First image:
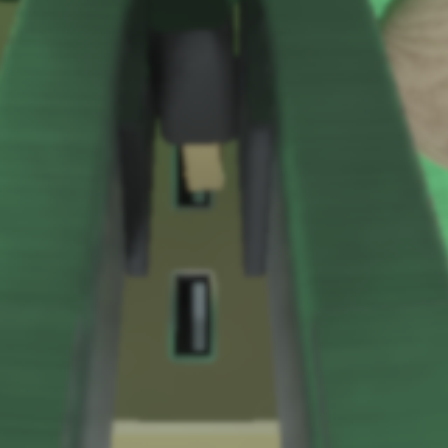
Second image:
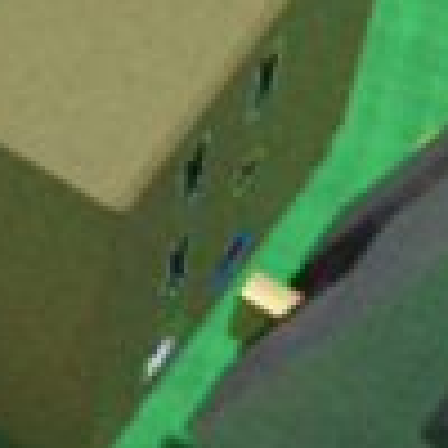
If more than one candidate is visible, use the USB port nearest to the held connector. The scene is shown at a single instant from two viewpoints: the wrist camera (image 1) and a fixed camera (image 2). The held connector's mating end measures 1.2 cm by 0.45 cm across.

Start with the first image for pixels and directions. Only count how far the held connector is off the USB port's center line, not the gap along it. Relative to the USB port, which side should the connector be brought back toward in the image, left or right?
Left
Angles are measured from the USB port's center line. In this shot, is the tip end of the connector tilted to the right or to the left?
It's tilted to the right.
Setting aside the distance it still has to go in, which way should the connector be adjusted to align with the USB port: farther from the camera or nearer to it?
Farther
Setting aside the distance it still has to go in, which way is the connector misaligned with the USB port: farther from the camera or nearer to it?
Nearer
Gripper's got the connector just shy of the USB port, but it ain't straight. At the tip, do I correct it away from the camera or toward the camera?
Away
